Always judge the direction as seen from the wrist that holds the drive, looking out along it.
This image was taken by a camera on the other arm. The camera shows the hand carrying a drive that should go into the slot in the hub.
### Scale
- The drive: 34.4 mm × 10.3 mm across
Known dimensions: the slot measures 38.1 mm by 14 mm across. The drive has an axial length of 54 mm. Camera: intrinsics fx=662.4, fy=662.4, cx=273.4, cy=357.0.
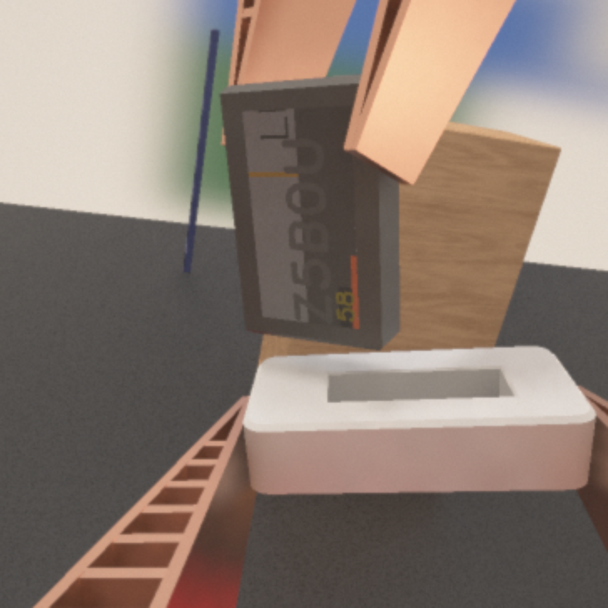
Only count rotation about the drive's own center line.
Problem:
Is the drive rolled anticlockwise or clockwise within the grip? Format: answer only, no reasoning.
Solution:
anticlockwise
